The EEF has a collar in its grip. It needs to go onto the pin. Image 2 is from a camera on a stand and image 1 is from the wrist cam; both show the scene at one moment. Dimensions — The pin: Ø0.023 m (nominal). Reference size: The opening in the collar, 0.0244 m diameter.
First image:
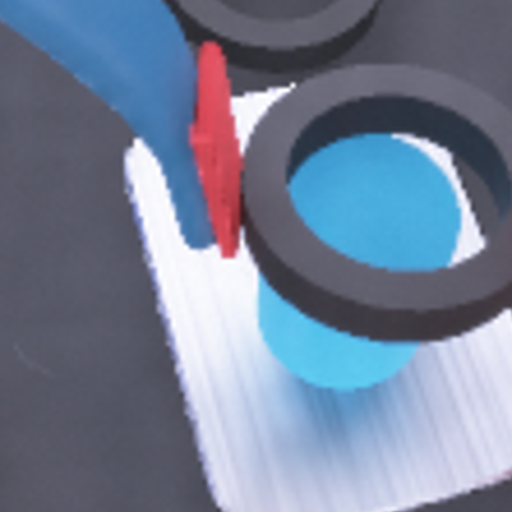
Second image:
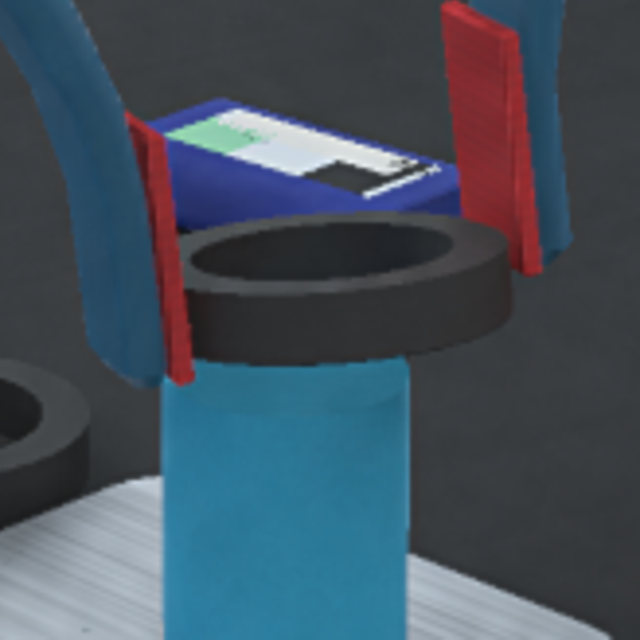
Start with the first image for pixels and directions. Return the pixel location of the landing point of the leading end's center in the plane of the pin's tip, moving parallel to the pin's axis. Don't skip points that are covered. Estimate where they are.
(387,238)
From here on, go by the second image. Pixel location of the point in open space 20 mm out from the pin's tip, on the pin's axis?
(284,164)
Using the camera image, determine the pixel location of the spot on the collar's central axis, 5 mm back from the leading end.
(323,268)
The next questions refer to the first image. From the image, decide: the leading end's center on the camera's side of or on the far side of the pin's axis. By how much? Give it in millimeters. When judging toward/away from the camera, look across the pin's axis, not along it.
2 mm to the camera's side
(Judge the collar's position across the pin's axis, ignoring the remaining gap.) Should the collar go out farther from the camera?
Yes
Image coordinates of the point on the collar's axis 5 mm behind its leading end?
(398,187)
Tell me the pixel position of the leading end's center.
(392,215)
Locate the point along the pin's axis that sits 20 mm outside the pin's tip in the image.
(384,119)
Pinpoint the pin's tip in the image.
(363,212)
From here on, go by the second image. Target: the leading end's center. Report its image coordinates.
(327,321)
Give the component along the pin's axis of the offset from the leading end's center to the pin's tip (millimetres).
5
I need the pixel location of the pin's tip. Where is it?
(284,369)
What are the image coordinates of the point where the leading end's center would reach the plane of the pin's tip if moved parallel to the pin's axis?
(327,375)
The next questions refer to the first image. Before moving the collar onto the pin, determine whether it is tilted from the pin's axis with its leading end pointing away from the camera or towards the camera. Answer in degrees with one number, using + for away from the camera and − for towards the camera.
-9
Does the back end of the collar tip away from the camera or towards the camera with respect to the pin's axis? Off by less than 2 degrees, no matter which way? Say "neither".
away
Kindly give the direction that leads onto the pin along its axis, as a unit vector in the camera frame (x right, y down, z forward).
[-0.13, 0.46, 0.88]
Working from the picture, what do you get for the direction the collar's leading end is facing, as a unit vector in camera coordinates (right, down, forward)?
[-0.13, 0.60, 0.79]
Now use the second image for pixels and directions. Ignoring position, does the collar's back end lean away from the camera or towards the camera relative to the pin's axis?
away
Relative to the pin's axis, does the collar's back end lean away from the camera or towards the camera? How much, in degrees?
8 degrees away
